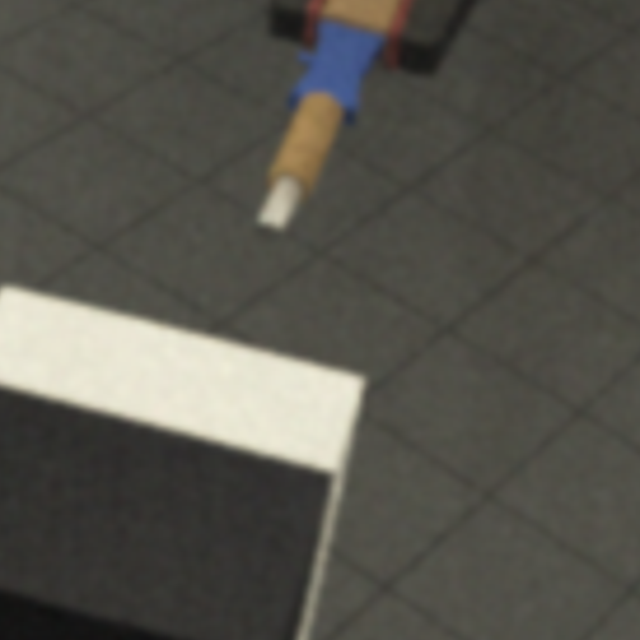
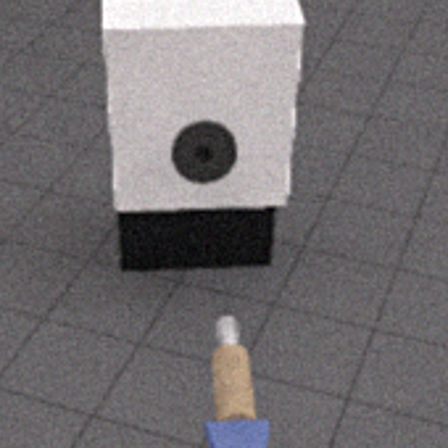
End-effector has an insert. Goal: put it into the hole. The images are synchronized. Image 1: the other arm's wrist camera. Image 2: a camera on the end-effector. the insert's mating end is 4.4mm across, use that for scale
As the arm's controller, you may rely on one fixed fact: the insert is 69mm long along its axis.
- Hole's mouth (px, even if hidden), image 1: [160, 495]
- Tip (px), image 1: [269, 232]
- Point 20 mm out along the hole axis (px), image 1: [201, 394]
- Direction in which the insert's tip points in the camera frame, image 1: [-0.38, 0.76, -0.53]
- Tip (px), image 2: [226, 324]
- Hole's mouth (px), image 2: [204, 154]
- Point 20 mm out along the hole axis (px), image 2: [211, 202]
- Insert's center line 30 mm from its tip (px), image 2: [237, 427]
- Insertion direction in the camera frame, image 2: [-0.06, -0.73, 0.68]
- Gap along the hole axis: 59.4 mm
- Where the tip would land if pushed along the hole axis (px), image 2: [204, 162]
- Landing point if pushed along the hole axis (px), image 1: [159, 506]
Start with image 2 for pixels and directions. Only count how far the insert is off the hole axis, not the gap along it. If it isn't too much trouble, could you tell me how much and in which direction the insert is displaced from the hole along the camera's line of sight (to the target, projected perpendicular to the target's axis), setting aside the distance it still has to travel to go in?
2.0 mm away from the camera
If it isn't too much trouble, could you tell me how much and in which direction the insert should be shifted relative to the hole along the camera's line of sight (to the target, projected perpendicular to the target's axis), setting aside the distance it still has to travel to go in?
2.0 mm toward the camera
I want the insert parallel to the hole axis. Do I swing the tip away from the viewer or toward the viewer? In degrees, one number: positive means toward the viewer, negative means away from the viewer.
6
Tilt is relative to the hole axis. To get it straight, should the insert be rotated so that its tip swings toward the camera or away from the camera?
Toward the camera
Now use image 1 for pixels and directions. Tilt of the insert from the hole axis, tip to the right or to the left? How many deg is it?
Left, 1 deg
